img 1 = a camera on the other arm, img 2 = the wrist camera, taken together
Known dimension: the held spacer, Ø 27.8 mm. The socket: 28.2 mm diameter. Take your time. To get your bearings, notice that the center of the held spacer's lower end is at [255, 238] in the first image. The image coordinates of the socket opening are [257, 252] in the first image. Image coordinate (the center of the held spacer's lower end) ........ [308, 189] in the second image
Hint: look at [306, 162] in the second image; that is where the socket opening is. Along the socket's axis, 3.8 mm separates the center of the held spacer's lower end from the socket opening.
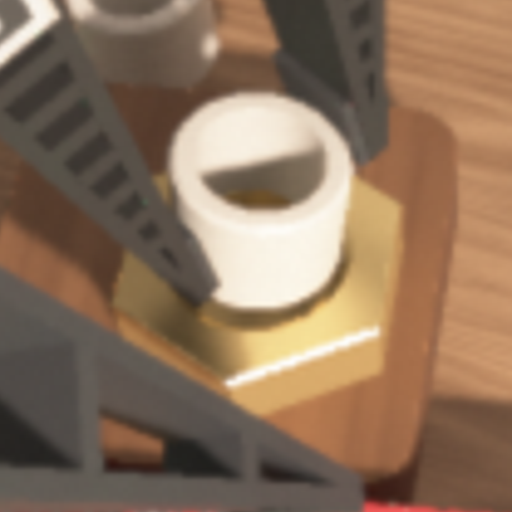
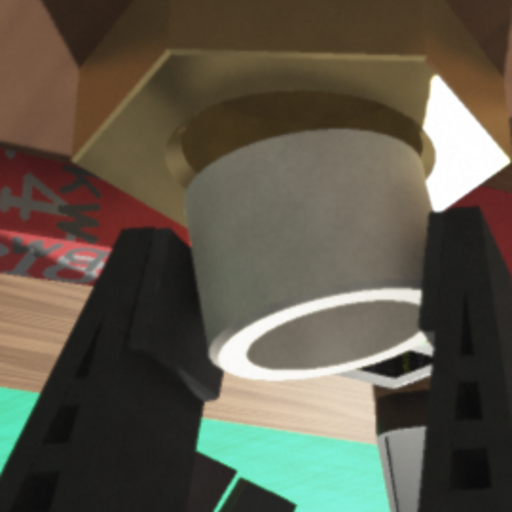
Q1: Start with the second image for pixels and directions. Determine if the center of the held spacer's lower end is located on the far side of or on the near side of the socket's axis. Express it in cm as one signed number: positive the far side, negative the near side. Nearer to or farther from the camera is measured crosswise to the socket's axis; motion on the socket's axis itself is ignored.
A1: 0.00

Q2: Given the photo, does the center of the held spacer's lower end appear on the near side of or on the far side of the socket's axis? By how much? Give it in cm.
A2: 0.00 cm
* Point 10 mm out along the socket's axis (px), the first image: [250, 216]
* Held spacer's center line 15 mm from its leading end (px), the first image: [259, 179]
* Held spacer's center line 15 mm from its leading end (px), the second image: [332, 300]
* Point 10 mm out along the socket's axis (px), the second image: [308, 234]
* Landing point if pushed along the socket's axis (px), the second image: [307, 162]
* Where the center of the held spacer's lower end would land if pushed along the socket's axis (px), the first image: [257, 252]

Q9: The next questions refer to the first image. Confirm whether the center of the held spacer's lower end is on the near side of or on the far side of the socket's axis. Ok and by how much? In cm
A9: Far side, 0.01 cm

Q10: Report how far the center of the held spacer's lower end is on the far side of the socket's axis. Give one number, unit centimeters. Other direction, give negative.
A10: +0.01
